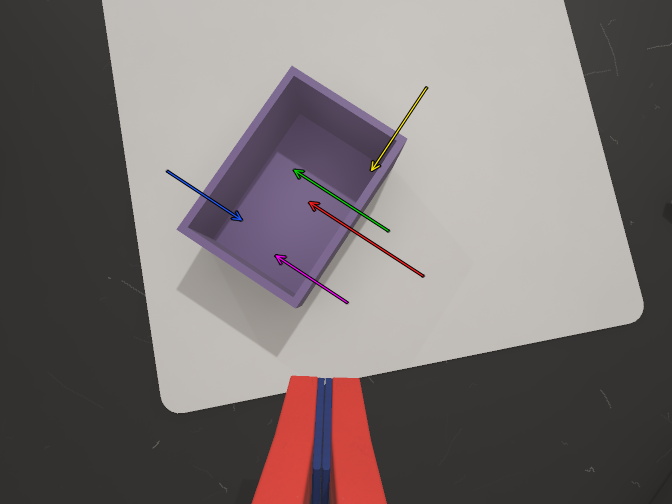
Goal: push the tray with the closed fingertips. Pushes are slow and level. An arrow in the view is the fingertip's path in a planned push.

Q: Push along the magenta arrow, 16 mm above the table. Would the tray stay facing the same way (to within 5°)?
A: No
